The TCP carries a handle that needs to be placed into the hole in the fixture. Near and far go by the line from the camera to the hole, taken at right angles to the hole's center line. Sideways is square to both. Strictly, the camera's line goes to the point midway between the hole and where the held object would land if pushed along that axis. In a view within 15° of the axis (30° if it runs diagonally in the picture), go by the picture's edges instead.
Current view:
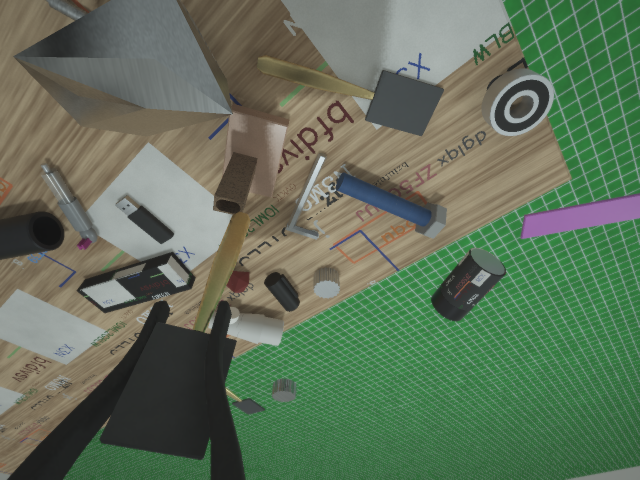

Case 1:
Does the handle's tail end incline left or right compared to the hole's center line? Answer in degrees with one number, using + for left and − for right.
3
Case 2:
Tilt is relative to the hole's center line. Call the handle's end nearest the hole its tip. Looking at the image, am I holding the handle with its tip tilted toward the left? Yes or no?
No
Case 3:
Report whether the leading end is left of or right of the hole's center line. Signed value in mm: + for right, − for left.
9
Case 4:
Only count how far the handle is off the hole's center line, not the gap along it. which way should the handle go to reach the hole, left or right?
left
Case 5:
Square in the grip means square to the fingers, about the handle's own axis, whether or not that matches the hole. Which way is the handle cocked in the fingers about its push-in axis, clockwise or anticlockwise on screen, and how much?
clockwise, 18°
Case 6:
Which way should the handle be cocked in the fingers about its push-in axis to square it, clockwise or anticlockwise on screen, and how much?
anticlockwise, 18°
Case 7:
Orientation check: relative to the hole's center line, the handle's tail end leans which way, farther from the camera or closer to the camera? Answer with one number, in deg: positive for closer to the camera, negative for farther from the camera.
-6
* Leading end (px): [243, 214]
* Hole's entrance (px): [228, 206]
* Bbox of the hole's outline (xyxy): [215, 199, 240, 213]
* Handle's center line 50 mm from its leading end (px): [214, 289]
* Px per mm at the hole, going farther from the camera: 1.5
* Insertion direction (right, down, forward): [0.00, -0.65, 0.76]
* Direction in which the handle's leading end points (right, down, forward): [0.08, -0.70, 0.71]
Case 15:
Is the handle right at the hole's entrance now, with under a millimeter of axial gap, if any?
No
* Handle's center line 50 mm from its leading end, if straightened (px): [222, 283]
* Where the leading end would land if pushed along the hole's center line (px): [244, 208]
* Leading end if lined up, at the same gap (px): [226, 212]
